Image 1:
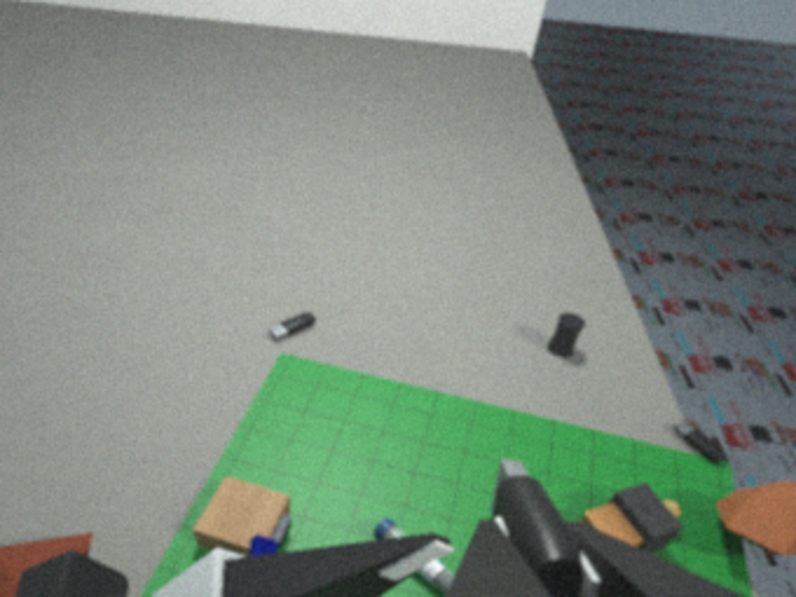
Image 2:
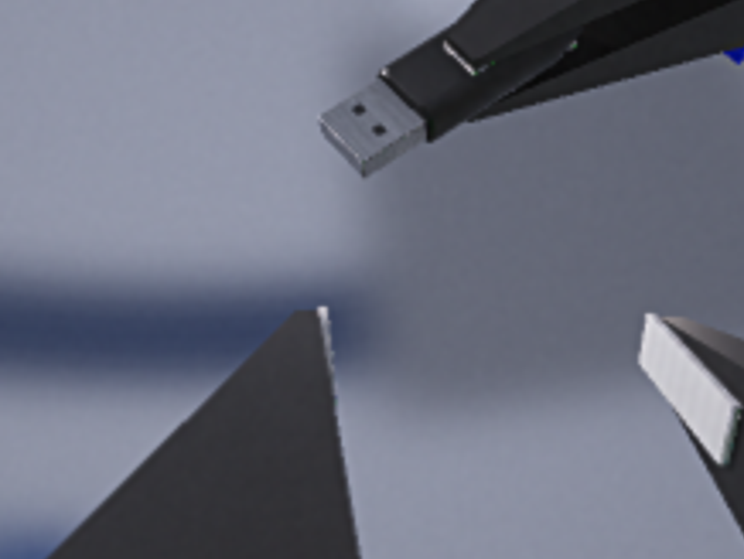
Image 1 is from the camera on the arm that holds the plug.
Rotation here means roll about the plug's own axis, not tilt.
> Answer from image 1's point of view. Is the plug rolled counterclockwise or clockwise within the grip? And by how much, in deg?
clockwise, 6 degrees
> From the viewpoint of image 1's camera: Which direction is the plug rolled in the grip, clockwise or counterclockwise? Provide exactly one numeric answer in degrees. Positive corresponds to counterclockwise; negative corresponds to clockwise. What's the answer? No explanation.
-6
